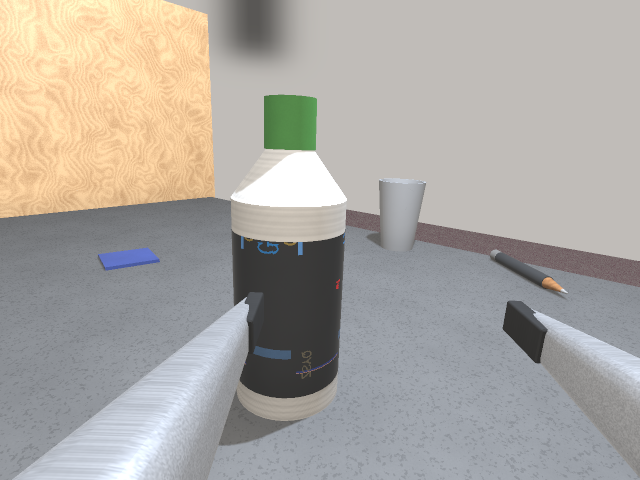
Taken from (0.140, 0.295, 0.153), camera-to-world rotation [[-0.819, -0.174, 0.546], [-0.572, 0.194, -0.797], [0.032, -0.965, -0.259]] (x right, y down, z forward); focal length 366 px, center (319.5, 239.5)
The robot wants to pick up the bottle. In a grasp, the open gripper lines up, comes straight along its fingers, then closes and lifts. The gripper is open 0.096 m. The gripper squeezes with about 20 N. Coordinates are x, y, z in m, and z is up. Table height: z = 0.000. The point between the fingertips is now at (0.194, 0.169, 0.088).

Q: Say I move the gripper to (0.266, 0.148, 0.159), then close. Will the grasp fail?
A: Yes

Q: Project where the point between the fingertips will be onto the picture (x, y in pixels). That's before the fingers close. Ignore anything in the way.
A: (282, 127)

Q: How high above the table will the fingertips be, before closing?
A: 0.159 m
